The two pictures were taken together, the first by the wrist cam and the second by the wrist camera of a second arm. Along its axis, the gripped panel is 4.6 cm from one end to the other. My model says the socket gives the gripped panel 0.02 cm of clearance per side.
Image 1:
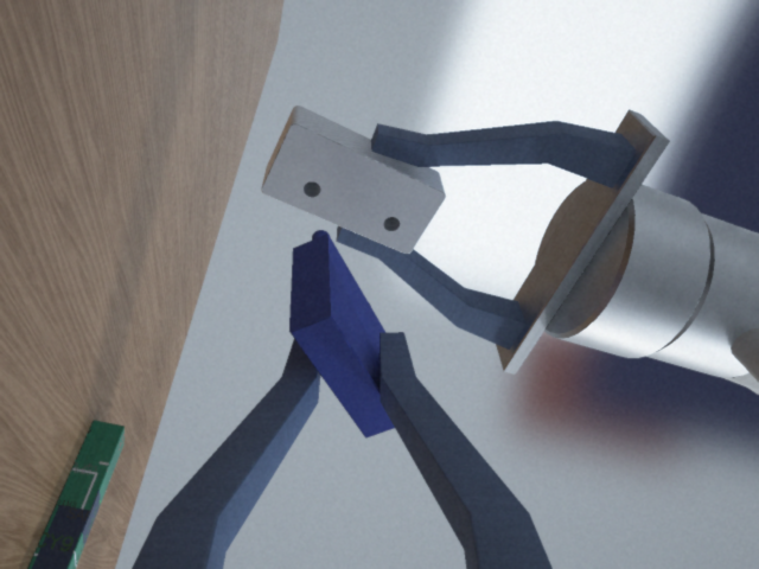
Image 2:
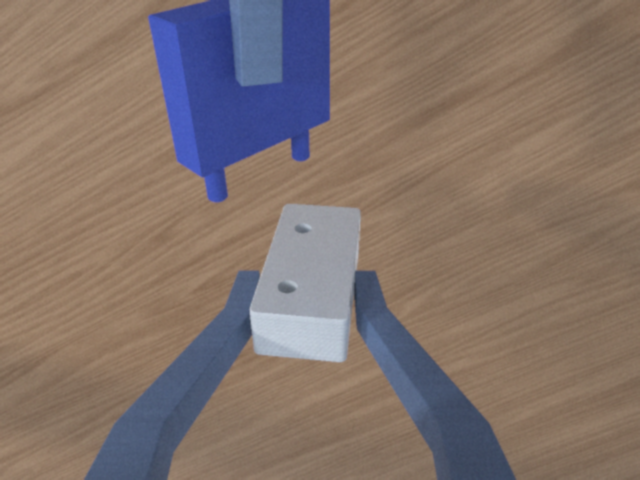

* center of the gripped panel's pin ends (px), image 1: [342, 273]
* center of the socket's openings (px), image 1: [352, 207]
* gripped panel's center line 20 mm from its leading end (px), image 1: [345, 315]
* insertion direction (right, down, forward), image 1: [-0.04, -0.58, 0.81]
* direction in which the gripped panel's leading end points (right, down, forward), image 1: [-0.08, -0.60, 0.80]
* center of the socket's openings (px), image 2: [295, 255]
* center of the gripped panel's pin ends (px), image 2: [261, 176]
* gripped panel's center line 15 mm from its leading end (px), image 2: [257, 127]
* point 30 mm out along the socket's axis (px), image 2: [292, 167]
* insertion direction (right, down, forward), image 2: [0.00, 0.81, 0.58]
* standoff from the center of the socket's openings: 26.8 mm
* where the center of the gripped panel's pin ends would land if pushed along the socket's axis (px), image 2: [267, 254]
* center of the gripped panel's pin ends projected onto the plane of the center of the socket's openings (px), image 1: [343, 228]

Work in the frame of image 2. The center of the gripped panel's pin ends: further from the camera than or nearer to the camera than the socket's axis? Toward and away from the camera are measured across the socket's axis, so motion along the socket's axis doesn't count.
further

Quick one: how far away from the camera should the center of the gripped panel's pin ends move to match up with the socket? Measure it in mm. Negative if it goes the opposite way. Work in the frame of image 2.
-1.3

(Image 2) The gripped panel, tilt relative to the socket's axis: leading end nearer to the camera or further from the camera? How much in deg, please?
3 degrees further

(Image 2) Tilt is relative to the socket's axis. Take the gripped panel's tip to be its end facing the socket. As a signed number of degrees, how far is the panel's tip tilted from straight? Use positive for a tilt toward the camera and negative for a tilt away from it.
-3°

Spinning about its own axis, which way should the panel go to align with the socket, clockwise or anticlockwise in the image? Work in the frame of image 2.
It should go anticlockwise.

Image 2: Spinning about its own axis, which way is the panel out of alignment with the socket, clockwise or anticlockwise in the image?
It's out clockwise.

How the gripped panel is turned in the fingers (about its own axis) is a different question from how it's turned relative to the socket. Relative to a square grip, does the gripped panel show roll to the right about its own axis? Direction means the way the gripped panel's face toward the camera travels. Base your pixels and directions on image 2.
yes

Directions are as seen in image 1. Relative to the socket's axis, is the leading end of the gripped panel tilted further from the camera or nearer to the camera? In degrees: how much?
1 degree nearer
